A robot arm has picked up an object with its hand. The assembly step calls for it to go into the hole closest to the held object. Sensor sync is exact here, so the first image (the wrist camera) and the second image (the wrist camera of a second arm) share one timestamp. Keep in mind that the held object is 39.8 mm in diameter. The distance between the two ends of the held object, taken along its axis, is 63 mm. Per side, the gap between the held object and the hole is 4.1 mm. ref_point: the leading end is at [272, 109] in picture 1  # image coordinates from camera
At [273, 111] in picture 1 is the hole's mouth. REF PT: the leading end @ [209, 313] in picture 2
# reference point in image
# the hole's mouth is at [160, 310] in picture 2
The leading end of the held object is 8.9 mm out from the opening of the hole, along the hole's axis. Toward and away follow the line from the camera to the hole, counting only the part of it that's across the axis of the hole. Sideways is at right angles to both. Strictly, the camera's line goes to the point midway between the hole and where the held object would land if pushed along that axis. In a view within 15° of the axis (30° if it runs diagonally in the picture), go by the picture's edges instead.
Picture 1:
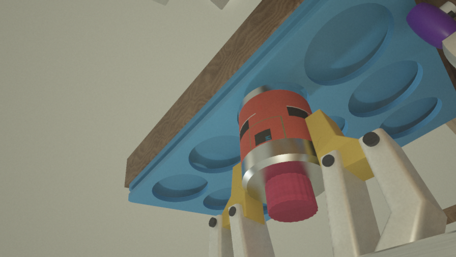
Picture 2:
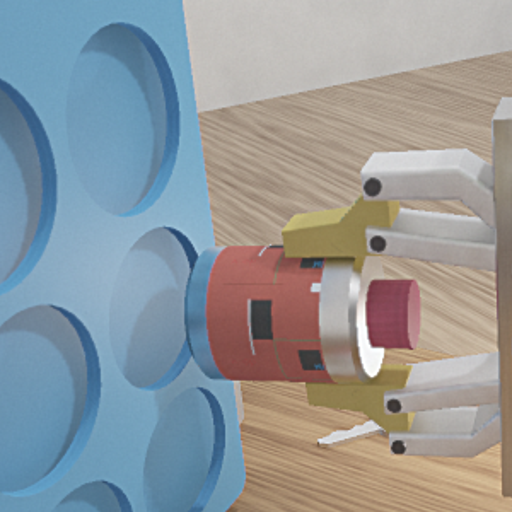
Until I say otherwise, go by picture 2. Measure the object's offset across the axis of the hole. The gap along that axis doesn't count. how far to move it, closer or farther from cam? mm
closer, 12.6 mm
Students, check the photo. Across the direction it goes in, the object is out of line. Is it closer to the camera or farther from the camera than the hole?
Farther
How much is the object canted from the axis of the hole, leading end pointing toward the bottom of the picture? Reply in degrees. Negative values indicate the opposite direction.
9
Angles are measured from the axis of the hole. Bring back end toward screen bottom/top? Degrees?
Toward screen bottom, 9°
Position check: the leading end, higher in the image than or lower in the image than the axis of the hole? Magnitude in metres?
higher, 0.0013 m
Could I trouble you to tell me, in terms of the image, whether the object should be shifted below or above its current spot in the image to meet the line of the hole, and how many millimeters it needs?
Below, 1.3 mm
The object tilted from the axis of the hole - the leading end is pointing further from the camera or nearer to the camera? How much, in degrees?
nearer, 7 degrees
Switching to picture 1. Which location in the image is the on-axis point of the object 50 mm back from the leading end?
[287, 184]
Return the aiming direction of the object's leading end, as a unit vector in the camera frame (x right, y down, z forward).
[0.00, -0.71, 0.70]
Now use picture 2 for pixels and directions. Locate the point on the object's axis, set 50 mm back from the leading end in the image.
[371, 314]
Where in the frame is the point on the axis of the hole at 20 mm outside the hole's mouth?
[219, 320]
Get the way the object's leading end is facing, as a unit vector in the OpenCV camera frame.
[-0.97, -0.03, 0.26]
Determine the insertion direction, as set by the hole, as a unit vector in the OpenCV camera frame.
[-0.91, -0.19, 0.36]
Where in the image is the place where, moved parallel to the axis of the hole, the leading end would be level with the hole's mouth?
[184, 309]
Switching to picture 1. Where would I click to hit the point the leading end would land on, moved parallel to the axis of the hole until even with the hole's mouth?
[267, 99]
